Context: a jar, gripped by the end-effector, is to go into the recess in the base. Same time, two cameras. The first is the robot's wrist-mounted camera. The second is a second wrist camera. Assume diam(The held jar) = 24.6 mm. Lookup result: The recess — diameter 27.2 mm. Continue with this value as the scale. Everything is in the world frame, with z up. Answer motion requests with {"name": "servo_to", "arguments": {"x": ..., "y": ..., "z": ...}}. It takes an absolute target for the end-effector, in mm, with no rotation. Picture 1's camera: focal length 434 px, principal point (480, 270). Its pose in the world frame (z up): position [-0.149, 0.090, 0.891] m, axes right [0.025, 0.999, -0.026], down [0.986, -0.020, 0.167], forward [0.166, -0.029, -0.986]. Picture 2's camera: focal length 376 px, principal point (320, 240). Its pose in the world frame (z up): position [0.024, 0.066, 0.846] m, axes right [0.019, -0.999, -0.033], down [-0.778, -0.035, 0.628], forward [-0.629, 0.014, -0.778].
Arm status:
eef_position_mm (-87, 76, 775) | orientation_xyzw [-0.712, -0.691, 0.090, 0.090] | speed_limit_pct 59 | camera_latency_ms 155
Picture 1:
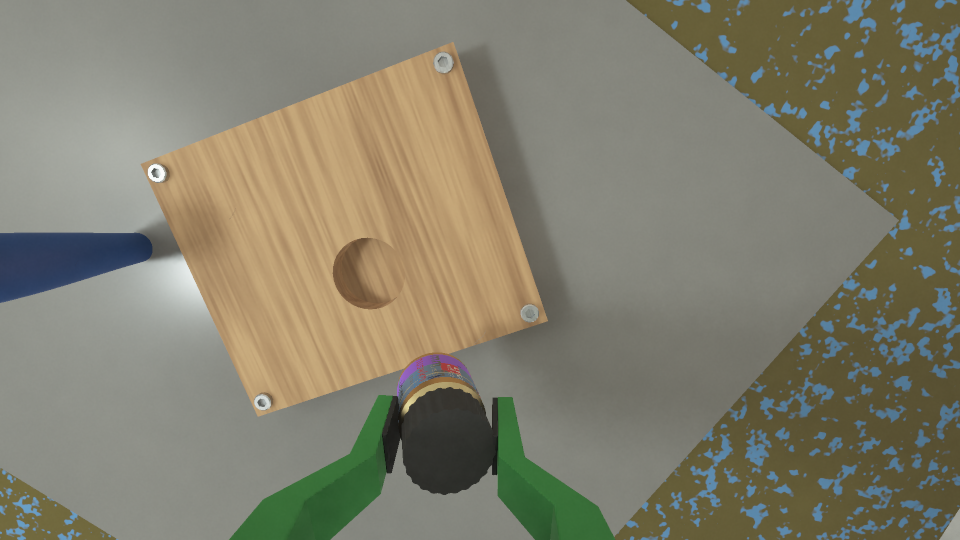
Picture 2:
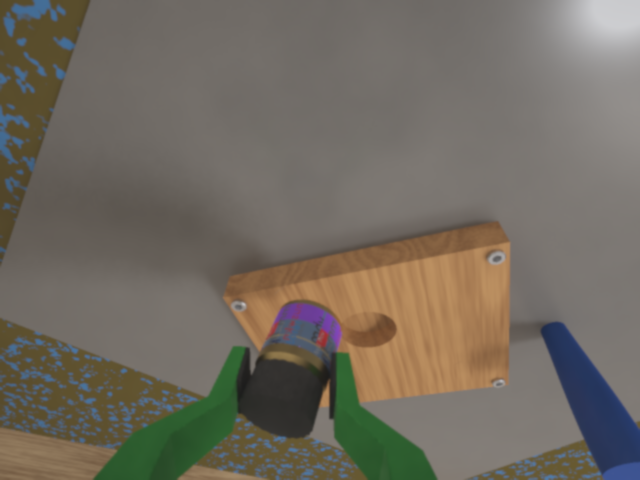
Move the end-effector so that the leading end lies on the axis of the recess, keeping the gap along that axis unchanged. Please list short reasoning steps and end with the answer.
Now at (-87, 76, 775)
Move by (-34, -26, 0)
x: -87 - 34 = -121
y: 76 - 26 = 50
z: 775 + 0 = 775
=> {"name": "servo_to", "arguments": {"x": -121, "y": 50, "z": 775}}
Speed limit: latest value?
59%
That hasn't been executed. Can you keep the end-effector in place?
{"name": "servo_to", "arguments": {"x": -87, "y": 76, "z": 775}}
